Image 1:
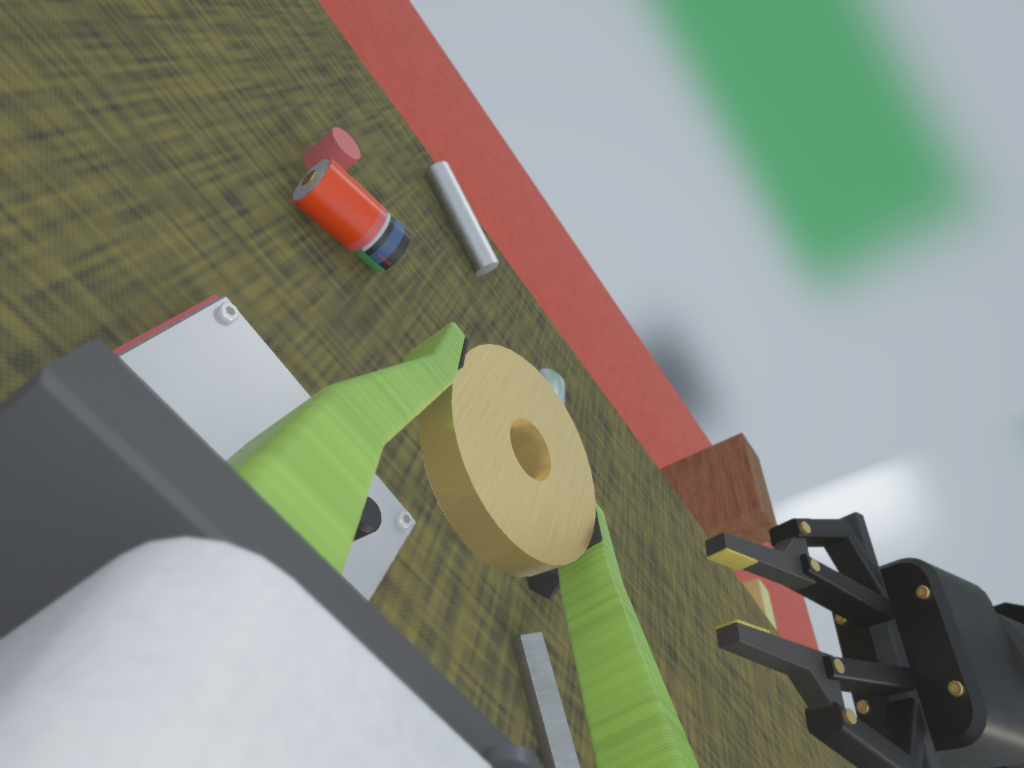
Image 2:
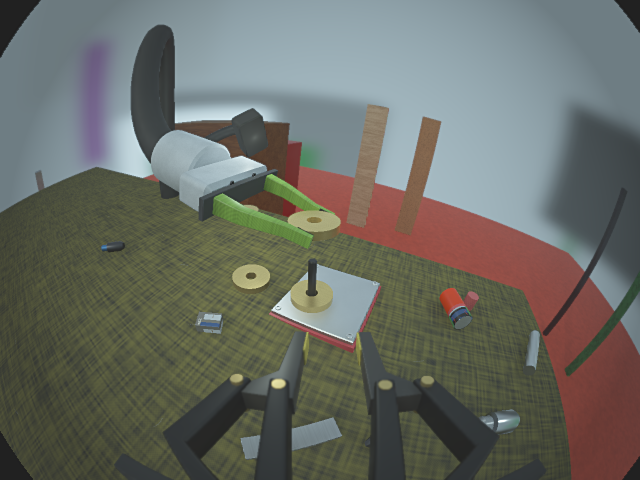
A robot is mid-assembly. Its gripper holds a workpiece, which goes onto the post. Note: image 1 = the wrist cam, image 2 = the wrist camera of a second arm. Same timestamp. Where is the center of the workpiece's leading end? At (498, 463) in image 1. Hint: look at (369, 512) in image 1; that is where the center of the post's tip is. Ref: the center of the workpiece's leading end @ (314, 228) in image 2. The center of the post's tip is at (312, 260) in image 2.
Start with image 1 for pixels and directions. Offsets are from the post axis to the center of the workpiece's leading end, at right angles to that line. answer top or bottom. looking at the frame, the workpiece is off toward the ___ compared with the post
bottom

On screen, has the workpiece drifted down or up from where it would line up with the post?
Down

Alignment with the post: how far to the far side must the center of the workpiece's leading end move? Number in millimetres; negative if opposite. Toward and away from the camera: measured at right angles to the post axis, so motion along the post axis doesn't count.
-2.7

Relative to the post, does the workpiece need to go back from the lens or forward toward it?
Forward toward the lens, 2.7 mm.

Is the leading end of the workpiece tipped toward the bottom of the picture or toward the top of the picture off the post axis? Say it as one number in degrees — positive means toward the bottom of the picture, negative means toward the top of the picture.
-0.7
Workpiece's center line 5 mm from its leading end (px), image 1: (517, 455)
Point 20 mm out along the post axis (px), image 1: (431, 483)
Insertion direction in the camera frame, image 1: [-0.77, 0.41, 0.48]
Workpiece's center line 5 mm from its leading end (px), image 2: (314, 223)
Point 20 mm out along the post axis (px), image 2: (313, 242)
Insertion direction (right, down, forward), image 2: [-0.06, 0.87, 0.48]
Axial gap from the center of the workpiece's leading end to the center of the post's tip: 35.8 mm
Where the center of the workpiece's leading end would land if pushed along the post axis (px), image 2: (312, 262)
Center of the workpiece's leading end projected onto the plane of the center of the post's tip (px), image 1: (381, 518)
